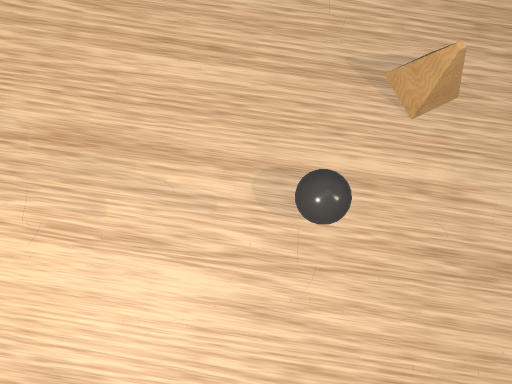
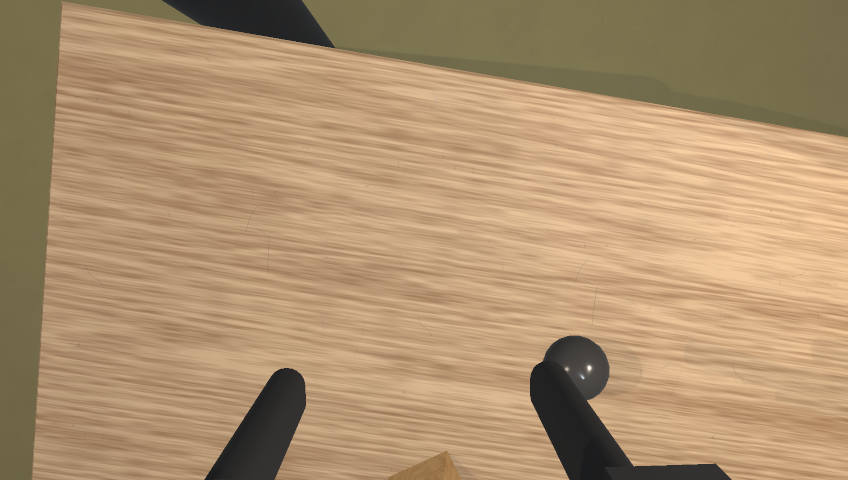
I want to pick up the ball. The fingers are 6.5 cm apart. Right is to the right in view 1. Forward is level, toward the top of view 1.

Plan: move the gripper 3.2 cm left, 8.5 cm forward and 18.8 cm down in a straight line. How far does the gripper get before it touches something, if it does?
All the way
